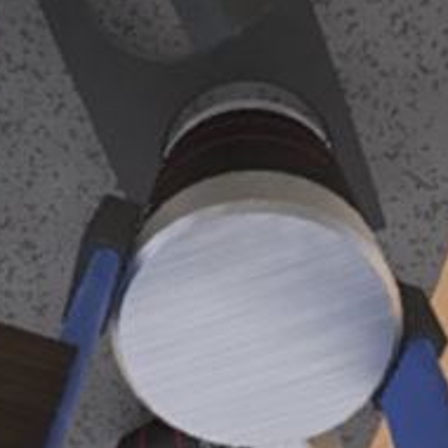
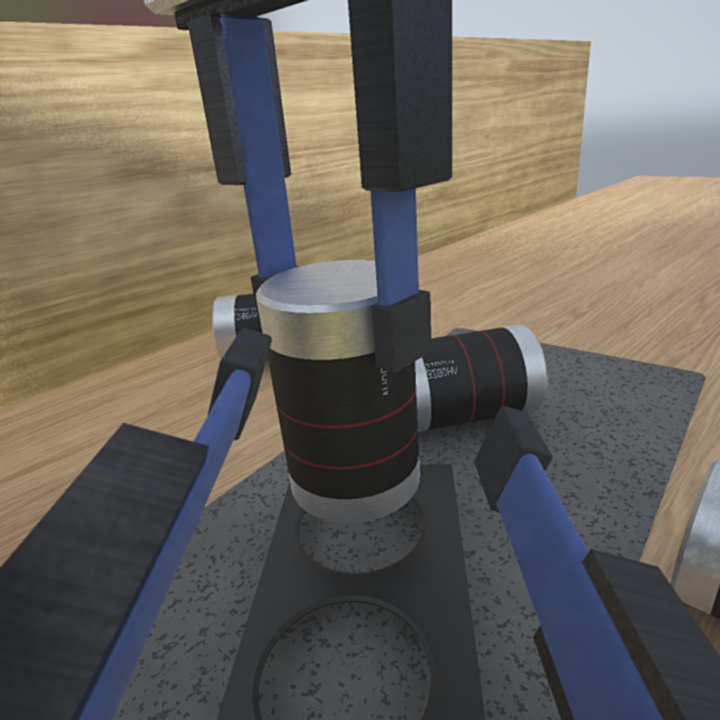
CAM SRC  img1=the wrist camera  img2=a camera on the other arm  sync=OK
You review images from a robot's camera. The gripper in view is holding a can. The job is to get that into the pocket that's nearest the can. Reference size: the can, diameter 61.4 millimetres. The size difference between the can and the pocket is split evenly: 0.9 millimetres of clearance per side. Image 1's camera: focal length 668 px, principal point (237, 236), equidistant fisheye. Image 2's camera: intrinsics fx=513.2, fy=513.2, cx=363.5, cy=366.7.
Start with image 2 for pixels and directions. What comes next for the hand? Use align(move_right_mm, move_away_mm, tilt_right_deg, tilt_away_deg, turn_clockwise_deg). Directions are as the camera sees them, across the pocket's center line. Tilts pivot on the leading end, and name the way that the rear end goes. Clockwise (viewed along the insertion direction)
align(-0.1, -0.1, 0, 0, 0)
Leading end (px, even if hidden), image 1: (249, 186)
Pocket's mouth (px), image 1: (248, 163)
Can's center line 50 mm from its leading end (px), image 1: (252, 245)
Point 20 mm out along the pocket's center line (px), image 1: (249, 180)
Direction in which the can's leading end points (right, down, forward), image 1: [0.00, -0.39, 0.92]
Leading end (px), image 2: (355, 480)
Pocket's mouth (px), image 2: (360, 520)
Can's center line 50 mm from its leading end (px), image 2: (345, 389)
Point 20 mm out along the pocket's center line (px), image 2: (356, 489)
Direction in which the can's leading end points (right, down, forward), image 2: [0.08, 0.89, 0.45]
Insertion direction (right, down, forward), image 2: [0.08, 0.89, 0.44]
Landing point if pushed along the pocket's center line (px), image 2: (360, 520)
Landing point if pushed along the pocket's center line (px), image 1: (248, 164)
